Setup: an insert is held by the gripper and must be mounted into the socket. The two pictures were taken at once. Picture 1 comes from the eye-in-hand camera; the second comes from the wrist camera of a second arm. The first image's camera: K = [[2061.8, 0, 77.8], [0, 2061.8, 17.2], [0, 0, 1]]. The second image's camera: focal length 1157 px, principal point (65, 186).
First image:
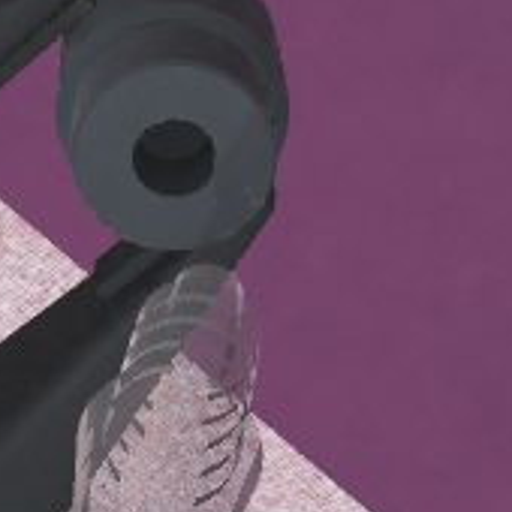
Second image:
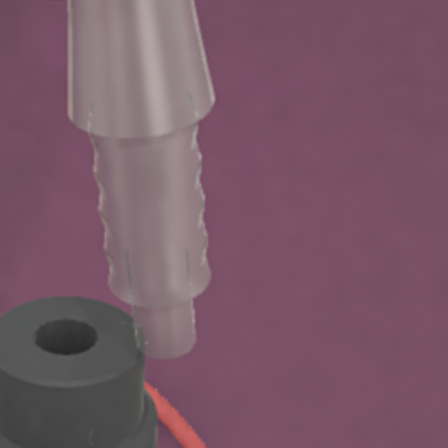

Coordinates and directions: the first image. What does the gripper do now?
Tilt the insert's tail end 8° right and 3° away from the camera, pivoting on its tip. Shift the insert 1.9 mm left and 10.5 mm toward the camera. Then guide it straight in.
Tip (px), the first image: (208, 295)
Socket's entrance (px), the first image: (174, 158)
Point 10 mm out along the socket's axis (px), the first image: (177, 212)
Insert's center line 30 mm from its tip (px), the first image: (160, 485)
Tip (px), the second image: (166, 341)
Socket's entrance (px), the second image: (65, 336)
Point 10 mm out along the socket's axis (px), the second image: (65, 248)
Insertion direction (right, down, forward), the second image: [0.00, 0.90, 0.44]
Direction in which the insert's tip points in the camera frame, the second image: [0.13, 0.86, 0.50]
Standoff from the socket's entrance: 2.6 mm
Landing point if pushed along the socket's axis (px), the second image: (165, 364)
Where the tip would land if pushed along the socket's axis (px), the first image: (207, 280)
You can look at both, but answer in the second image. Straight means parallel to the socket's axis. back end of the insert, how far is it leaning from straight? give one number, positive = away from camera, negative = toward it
-4°
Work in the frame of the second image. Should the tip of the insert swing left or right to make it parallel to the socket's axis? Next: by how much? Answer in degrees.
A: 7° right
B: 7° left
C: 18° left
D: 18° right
B
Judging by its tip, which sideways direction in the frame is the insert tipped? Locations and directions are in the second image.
Right
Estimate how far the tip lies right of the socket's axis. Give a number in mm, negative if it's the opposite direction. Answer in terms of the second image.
9.7
